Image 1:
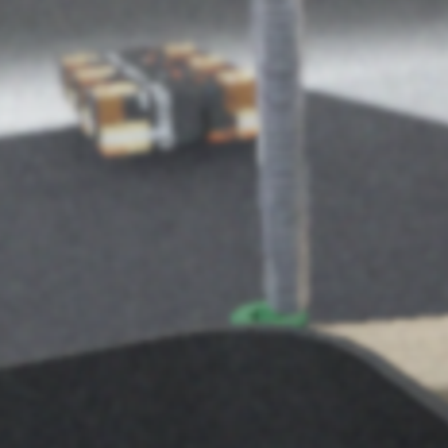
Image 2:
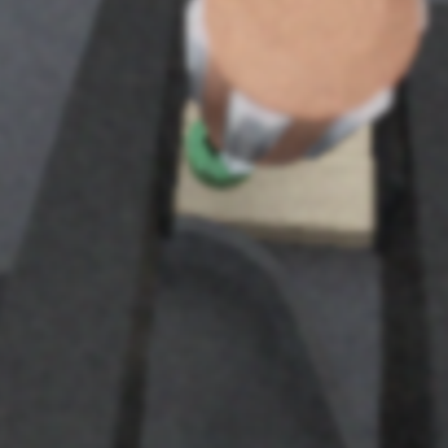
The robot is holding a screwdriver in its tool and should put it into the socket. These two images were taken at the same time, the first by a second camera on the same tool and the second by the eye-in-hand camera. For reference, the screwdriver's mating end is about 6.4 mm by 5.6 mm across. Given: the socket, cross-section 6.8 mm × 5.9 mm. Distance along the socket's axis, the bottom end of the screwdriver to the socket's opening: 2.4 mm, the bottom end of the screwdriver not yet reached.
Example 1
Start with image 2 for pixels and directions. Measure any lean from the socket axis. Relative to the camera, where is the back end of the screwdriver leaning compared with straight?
Toward the camera
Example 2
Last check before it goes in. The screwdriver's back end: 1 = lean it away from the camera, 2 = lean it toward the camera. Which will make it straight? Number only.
1
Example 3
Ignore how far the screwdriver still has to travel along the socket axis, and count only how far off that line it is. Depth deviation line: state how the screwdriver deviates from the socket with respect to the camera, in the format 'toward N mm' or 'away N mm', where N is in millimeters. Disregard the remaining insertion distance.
toward 3 mm
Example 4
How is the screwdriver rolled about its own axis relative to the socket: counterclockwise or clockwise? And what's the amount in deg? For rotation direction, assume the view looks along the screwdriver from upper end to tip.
Hard to tell from this view: somewhere between 21° clockwise and 7° counterclockwise. A closer look or another angle would help.
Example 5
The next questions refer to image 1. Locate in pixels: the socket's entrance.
(268, 314)
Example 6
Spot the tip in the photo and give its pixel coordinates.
(287, 305)
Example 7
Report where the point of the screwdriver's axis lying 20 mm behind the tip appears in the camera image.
(283, 187)
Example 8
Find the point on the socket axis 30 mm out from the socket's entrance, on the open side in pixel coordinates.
(255, 122)
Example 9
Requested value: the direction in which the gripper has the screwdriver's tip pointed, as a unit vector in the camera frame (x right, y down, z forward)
[0.04, 0.93, 0.37]
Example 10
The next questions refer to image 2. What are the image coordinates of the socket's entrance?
(222, 141)
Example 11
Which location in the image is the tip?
(240, 154)
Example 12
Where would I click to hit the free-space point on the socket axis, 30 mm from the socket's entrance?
(227, 70)
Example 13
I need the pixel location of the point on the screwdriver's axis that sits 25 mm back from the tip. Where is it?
(249, 136)
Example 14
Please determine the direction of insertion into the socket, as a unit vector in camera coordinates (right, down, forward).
[-0.03, 0.44, 0.90]
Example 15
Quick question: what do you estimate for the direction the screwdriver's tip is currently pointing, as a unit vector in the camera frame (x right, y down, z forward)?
[-0.05, 0.23, 0.97]
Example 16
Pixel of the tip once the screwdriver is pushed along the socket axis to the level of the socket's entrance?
(239, 159)
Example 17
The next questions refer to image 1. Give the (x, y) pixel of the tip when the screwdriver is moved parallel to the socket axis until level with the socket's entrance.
(288, 320)
